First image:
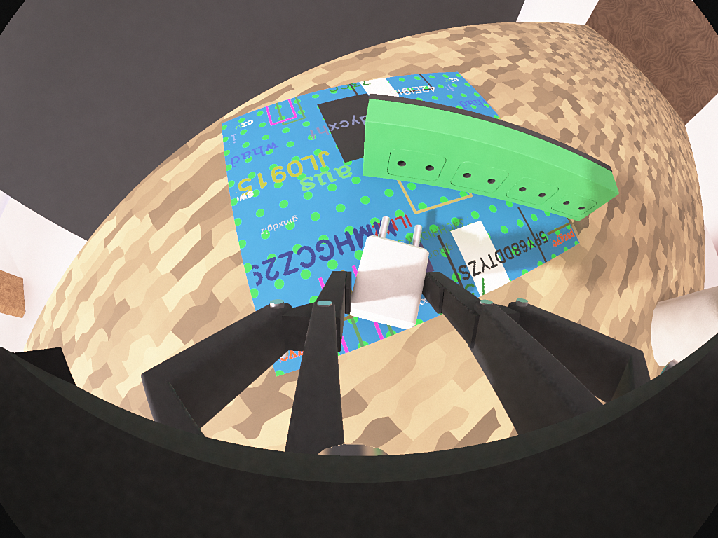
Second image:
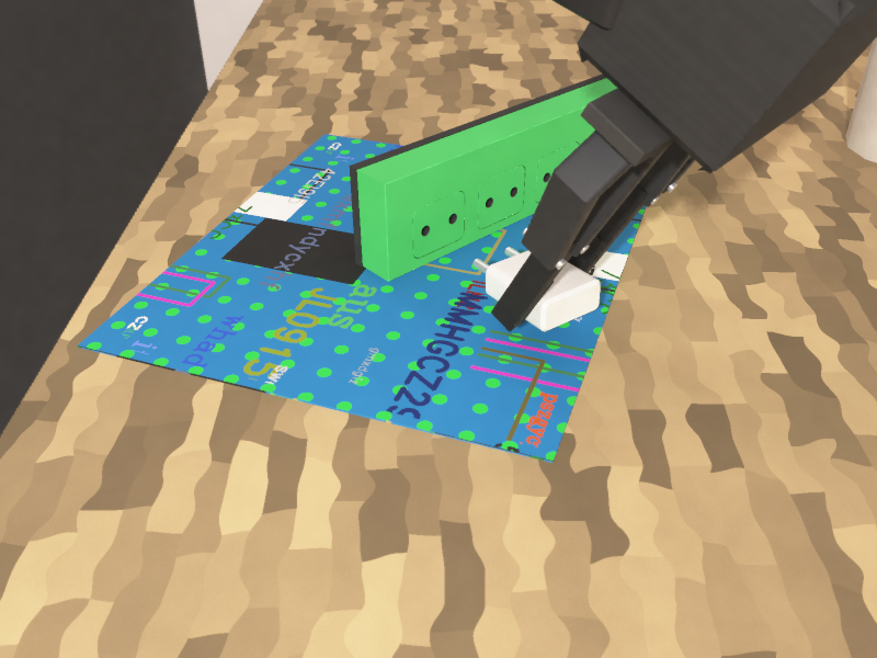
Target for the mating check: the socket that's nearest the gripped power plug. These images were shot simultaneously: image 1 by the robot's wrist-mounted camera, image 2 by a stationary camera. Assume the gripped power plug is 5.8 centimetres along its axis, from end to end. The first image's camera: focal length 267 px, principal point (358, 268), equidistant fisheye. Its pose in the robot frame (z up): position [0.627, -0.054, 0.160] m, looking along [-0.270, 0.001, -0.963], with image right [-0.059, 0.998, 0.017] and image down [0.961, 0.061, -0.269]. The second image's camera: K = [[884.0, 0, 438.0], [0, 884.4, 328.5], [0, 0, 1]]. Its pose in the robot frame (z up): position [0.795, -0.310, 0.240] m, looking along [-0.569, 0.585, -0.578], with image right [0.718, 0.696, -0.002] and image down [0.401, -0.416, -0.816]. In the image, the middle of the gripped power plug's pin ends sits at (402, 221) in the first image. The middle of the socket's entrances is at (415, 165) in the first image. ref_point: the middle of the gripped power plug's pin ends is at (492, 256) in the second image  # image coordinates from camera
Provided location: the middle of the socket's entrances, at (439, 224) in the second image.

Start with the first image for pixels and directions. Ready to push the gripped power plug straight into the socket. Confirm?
No. Tilt the gripped power plug's tail end 6.9 degrees right and 3.8 degrees away from the camera, pivoting on its tip. Move the gripped power plug 6.4 mm right and 4.8 mm away from the camera. Then guide it straight in.
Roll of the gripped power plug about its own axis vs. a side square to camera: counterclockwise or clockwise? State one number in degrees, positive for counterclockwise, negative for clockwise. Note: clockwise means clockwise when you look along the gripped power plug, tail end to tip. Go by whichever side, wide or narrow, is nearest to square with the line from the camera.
-4.1
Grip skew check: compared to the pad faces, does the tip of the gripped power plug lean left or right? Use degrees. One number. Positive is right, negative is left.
+14.1
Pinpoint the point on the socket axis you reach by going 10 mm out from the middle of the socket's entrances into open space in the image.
(415, 177)
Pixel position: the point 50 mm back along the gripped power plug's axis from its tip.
(383, 306)
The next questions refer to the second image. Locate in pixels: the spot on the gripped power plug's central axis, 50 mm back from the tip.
(561, 299)
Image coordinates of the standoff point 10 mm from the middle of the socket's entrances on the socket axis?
(452, 231)
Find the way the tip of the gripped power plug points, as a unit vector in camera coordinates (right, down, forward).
[-0.57, -0.44, 0.70]
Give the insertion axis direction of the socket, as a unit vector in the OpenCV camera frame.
[-0.67, -0.43, 0.61]
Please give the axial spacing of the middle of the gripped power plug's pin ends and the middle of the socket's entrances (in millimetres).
45.2 mm
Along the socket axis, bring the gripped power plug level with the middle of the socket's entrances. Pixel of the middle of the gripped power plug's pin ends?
(429, 222)
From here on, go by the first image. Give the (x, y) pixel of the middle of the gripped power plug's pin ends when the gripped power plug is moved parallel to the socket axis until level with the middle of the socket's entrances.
(406, 160)
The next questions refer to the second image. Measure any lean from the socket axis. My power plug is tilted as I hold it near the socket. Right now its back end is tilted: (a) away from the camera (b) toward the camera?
b
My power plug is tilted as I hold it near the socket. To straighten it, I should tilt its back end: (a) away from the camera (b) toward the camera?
a
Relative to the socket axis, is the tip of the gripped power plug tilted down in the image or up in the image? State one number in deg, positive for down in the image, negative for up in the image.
-2.7
